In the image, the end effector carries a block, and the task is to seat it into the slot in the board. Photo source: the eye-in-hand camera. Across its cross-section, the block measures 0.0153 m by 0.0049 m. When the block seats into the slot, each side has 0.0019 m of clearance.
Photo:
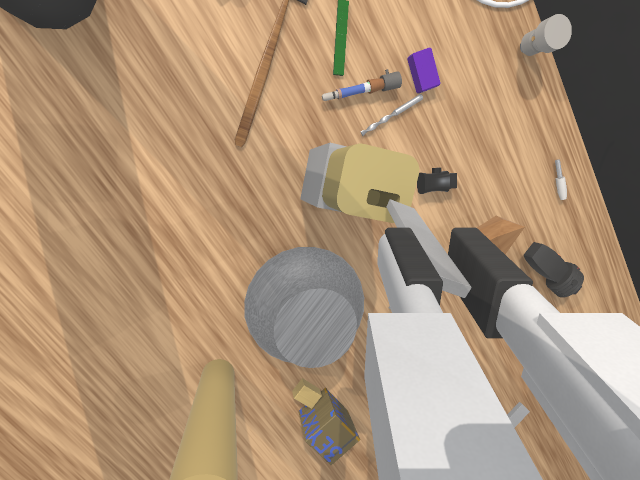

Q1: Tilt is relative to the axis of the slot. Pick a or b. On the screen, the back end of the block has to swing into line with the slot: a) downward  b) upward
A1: b
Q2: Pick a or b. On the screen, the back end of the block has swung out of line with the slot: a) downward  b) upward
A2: a
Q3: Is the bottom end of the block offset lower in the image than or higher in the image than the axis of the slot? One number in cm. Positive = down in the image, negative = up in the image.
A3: +0.26
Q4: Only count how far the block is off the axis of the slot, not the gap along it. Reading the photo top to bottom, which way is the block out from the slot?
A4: Toward the bottom
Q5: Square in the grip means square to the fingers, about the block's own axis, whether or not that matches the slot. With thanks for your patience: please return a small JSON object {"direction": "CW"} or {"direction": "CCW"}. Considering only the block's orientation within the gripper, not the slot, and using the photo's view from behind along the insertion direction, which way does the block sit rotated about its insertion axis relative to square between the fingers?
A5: {"direction": "CW"}
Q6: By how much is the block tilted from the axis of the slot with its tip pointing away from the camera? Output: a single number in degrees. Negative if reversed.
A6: +9
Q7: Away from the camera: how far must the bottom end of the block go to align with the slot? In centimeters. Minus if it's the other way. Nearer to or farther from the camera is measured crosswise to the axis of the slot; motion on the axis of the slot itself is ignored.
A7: -1.01
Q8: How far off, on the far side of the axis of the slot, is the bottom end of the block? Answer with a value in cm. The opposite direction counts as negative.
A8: +1.01
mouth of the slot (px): x=383, y=199
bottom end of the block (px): x=400, y=207
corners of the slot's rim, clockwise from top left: x=369, y=188, x=401, y=194, x=397, y=210, x=365, y=203
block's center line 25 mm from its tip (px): x=410, y=223
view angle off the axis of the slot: 22°
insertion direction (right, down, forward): [-0.21, -0.19, 0.96]
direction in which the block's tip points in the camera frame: [0.00, -0.41, 0.91]
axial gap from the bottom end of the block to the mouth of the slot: 0.21 cm
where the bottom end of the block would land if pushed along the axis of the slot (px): x=398, y=207
